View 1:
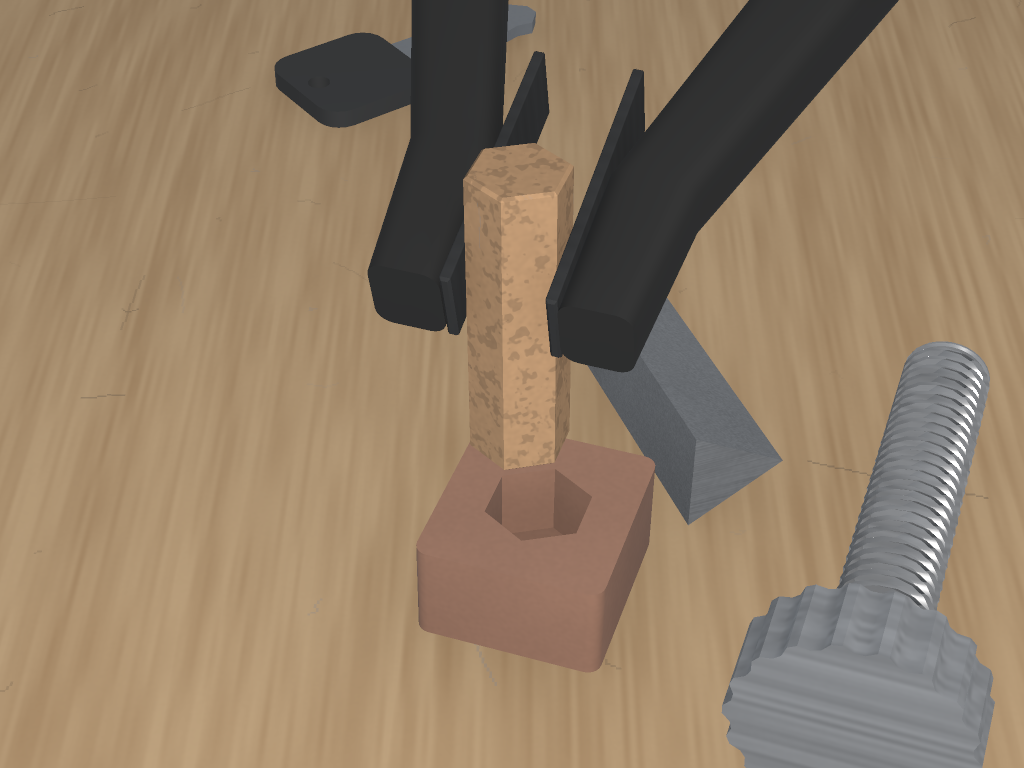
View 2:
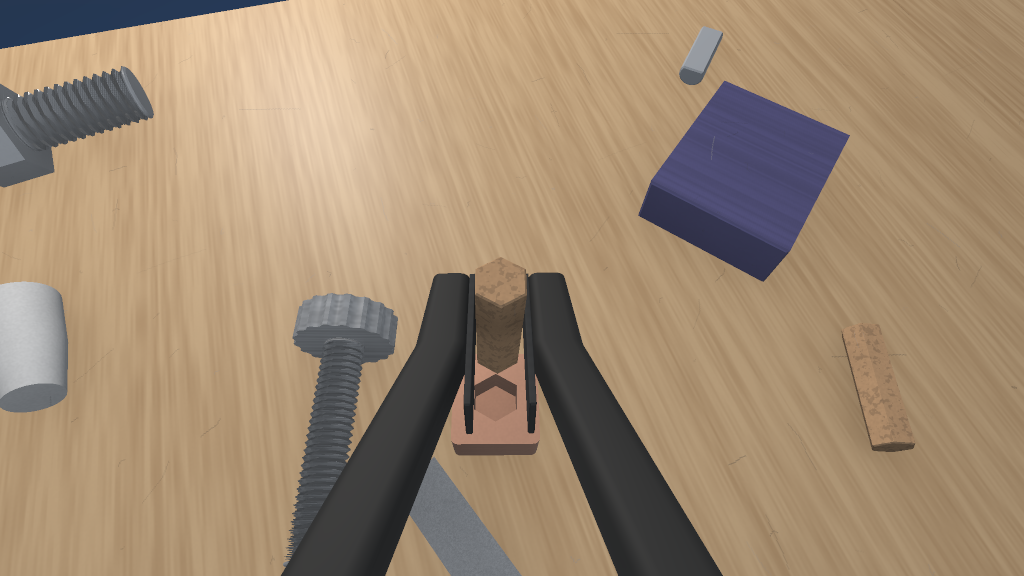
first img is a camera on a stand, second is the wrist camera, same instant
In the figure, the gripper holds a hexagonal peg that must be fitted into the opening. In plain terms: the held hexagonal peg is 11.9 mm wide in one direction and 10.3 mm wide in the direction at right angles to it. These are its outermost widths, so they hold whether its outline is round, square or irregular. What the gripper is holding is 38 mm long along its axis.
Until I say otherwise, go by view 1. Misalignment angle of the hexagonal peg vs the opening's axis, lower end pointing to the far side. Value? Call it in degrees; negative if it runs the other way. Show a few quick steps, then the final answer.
Lower end at [520, 439]
30 mm back along its center line: [519, 229]
If it were straight, that would be at [523, 230]
The difference has a component of 1.5 px to the far side
At about 5.39 px/mm, that's 1.5 / 5.39 = 0.3 mm
Its back end leans asin(0.3 / 30) = 1° that way, so its lower end points to the near side
Answer: -1
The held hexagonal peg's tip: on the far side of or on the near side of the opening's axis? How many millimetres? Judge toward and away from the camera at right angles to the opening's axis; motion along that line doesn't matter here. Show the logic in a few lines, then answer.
View 1: lower end at [520, 439], opening at [538, 504]
View 2: lower end at [497, 352], opening at [495, 397]
Let g be the gap along the axis, d the offset away from view 1's camera, and s the offset to the right in view 1
s ≈ -2.4 mm
In view 1 it looks 7.5 mm out along the axis: 0.73 g + 0.69 d = 7.5
In view 2 it looks 11.4 mm out along the axis: 0.31 g - 0.91 d - 0.28 s = 11.4
Solving: g = 16.2 mm, d = -6.3 mm
Answer: 6.3 mm to the near side
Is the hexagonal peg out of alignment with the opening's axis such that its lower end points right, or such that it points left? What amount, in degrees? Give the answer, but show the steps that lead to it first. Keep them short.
Lower end at [520, 439]
30 mm back along its center line: [519, 229]
If it were straight, that would be at [523, 230]
The difference has a component of 4.4 px left
At about 9.32 px/mm, that's 4.4 / 9.32 = 0.5 mm
Its back end leans asin(0.5 / 30) = 1° that way, so its lower end points right
Answer: 1° right
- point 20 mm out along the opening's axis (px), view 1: [541, 381]
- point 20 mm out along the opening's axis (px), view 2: [495, 371]
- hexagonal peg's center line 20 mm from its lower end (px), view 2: [499, 319]
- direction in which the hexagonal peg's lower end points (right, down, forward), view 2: [-0.04, 0.49, 0.87]
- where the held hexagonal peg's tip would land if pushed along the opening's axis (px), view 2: [497, 374]
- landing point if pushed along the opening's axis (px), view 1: [518, 538]
